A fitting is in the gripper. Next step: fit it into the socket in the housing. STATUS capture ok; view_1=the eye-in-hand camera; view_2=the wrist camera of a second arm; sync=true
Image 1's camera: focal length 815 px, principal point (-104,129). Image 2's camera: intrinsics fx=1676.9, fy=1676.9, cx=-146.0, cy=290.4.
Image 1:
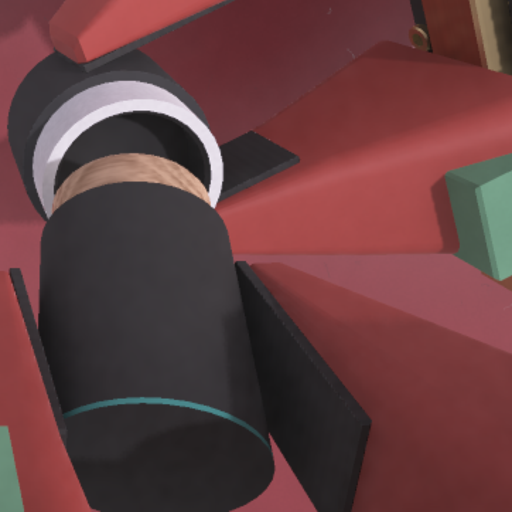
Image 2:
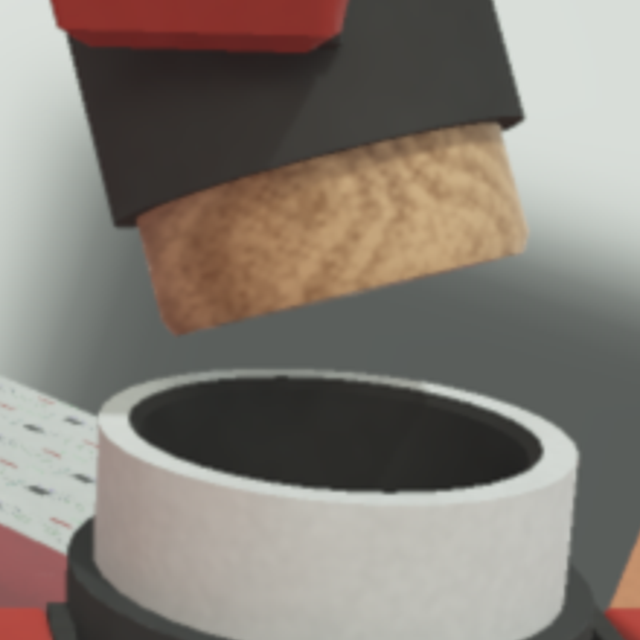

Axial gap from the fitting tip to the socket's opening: 6.9 mm
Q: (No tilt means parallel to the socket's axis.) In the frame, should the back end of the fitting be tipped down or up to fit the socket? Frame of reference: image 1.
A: up
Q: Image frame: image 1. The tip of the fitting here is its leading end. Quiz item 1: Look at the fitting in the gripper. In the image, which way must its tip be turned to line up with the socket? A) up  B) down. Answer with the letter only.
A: B
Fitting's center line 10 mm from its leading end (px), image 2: (298,119)
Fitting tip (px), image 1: (129,207)
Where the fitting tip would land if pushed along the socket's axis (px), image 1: (115,184)
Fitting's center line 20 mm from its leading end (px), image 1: (139,336)
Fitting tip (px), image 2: (344,295)
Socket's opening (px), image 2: (329,428)
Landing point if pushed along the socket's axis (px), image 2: (336,416)
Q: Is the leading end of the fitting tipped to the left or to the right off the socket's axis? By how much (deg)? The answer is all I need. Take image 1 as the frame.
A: 9.4° right
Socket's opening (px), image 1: (132,184)
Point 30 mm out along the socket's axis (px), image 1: (213,308)
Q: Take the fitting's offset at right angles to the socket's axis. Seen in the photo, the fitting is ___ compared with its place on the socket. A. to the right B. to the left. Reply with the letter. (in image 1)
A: B
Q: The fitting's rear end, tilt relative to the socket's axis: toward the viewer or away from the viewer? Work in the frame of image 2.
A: Away
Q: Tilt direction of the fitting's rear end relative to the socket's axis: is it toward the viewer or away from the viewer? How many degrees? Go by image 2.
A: 12.6° away
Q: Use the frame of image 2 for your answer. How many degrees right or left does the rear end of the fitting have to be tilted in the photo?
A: 17.7° right.
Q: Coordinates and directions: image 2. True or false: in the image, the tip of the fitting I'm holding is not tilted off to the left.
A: True
